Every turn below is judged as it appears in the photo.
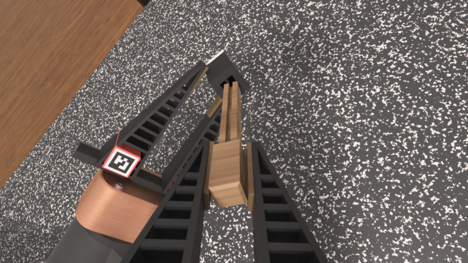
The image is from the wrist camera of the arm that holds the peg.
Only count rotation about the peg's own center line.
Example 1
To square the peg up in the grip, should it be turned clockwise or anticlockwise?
Clockwise
